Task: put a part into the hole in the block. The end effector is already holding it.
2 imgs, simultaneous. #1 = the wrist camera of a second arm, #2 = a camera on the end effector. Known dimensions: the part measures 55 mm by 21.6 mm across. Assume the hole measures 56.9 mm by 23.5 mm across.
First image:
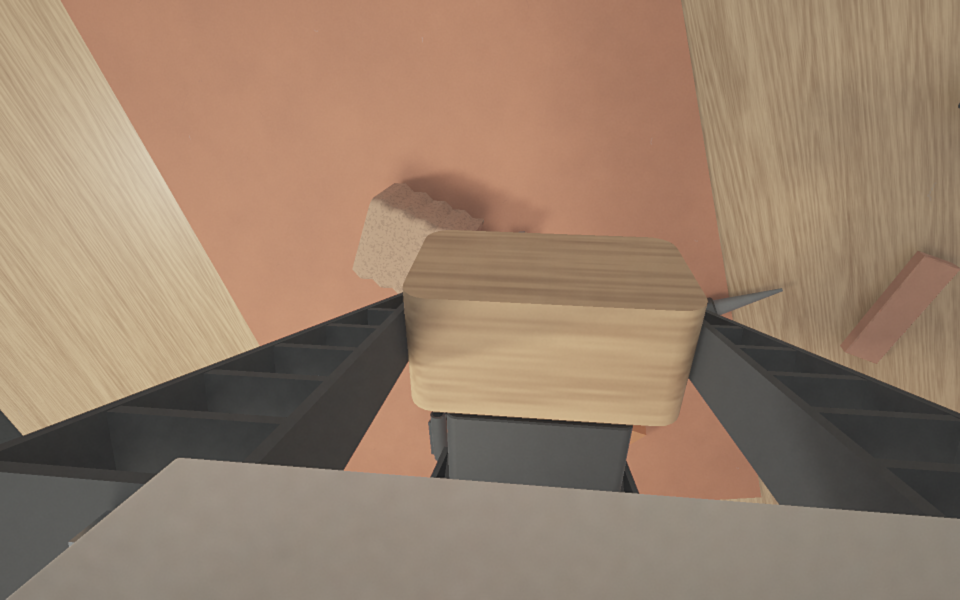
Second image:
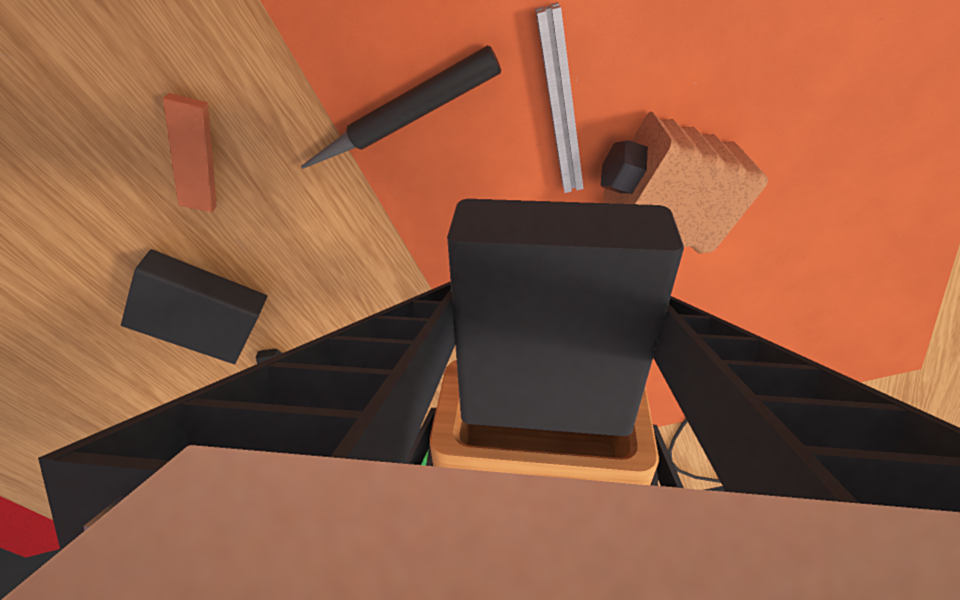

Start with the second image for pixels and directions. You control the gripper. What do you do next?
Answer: It's lined up and straight, so guide it straight in.
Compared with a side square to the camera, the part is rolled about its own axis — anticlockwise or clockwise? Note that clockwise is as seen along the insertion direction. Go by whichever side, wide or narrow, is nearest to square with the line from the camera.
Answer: Anticlockwise
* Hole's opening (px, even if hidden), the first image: [539, 378]
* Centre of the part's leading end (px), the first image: [538, 399]
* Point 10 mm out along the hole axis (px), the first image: [538, 404]
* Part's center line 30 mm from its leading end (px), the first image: [533, 467]
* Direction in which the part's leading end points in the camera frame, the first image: [0.00, -0.87, -0.49]
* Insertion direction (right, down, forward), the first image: [0.00, -0.87, -0.49]
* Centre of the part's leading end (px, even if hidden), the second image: [545, 403]
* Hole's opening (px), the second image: [544, 418]
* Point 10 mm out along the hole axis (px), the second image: [545, 400]
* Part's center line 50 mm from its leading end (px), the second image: [556, 286]
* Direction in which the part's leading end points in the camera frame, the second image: [0.02, 0.77, 0.64]
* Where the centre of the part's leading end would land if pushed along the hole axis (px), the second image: [544, 418]
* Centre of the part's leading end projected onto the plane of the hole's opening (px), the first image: [539, 378]
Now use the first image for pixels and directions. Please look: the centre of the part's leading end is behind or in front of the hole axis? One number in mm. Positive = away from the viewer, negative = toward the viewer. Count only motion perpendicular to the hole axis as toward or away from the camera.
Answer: 0
